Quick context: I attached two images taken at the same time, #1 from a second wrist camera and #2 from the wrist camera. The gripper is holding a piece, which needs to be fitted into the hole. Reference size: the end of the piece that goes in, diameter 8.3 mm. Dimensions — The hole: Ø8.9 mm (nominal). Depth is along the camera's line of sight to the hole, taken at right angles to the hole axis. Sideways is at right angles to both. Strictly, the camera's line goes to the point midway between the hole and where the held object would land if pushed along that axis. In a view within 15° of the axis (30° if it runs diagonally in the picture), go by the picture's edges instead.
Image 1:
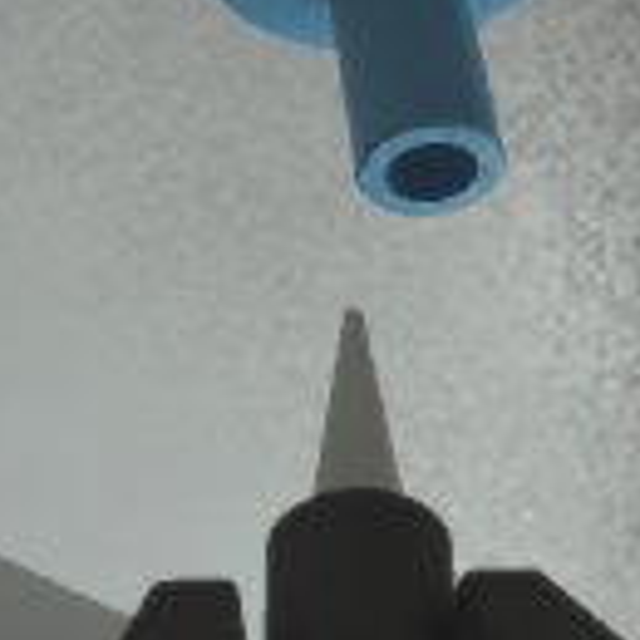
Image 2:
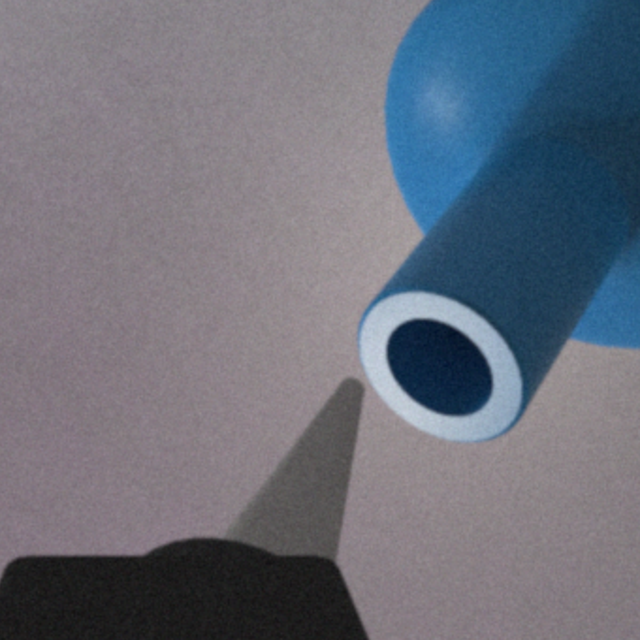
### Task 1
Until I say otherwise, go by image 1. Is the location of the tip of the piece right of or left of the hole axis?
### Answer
Left
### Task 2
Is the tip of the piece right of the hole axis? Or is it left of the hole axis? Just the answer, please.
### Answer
Left
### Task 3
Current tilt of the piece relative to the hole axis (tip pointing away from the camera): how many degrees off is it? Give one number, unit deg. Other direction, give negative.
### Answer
12.6
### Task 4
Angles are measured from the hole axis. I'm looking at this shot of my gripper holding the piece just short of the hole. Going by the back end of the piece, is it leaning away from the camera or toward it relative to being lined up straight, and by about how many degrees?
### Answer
Toward the camera, 12.6°
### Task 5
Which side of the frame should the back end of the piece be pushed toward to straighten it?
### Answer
Right
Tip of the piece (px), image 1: (353, 314)
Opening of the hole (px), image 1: (431, 173)
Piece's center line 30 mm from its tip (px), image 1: (360, 597)
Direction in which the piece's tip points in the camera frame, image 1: [0.08, -0.81, 0.58]
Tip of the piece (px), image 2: (352, 388)
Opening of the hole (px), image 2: (438, 367)
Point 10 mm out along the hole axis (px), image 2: (383, 445)
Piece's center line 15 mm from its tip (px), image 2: (291, 528)
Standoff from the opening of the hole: 15.4 mm
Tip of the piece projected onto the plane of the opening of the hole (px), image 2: (442, 270)
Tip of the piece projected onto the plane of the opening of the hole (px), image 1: (334, 176)
